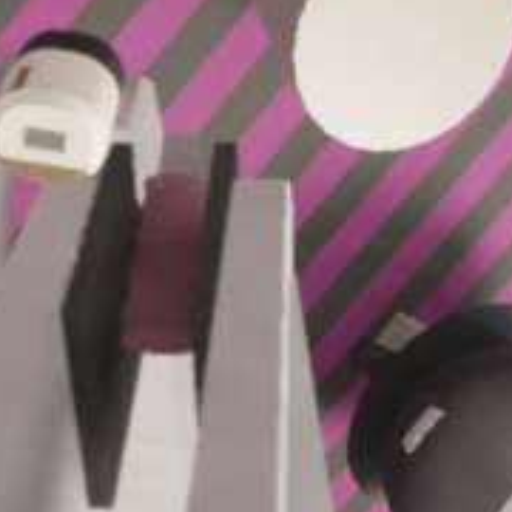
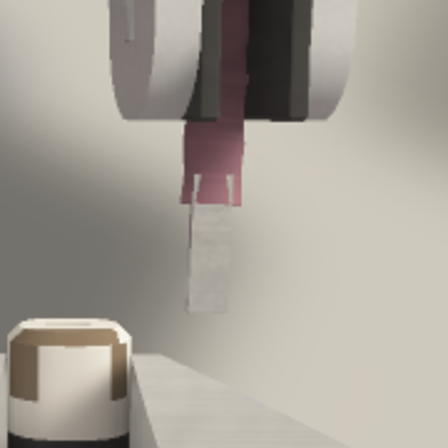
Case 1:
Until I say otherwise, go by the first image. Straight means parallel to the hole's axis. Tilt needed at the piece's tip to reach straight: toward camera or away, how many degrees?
Toward, 8°
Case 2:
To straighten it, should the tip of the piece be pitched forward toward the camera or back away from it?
The tip should be pitched forward toward the camera.
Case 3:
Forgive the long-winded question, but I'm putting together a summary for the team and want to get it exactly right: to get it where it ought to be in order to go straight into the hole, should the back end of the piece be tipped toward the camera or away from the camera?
Away
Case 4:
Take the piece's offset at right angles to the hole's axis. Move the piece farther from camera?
Yes
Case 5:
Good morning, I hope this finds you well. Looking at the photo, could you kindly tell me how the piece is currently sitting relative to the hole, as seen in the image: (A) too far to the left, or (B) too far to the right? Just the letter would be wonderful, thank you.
B
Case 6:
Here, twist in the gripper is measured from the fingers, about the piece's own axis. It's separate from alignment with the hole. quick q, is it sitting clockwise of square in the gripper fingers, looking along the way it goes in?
yes
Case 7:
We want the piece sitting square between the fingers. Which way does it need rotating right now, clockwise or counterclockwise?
It needs rotating counterclockwise, by 8°.
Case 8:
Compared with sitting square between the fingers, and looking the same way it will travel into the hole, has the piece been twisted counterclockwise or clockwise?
clockwise
